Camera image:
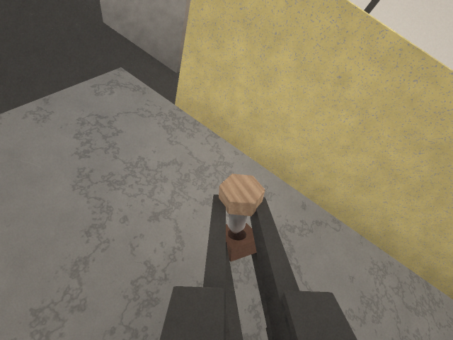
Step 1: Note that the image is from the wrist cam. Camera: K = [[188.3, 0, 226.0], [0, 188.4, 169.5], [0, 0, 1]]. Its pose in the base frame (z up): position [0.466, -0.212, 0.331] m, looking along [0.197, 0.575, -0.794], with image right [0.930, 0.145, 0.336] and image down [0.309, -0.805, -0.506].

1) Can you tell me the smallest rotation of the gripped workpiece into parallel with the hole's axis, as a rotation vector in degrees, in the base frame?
[-19, -3, -6]
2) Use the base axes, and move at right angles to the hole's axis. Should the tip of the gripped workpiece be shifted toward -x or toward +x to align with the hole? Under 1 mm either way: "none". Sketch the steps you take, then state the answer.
Move to the right ≈ 1.8 mm, along [0.94, 0.03, 0.35]
Move further from the camera ≈ 4.6 mm, along [0.19, 0.81, -0.56]
x: 1.8 × 0.94 + 4.6 × 0.19 = 2.6 mm
Answer: +x
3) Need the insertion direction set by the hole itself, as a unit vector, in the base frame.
[0.30, -0.59, -0.75]
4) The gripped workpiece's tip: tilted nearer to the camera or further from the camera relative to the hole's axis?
Further
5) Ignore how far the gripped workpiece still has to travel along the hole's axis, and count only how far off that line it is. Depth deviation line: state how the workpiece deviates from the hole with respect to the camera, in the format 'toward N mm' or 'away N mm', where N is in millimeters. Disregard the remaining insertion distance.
toward 4.6 mm
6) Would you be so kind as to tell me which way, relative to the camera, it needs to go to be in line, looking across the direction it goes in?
Away from the camera
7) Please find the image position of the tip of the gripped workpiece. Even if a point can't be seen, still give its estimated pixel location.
(235, 229)
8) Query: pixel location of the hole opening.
(236, 233)
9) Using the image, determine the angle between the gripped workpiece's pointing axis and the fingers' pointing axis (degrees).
74
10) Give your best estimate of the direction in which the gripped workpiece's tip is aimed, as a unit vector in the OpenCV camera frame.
[-0.06, 0.78, 0.63]
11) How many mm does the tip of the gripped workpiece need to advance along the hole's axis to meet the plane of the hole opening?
7.5 mm
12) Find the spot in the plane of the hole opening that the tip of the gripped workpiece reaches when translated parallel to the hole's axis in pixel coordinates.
(234, 237)
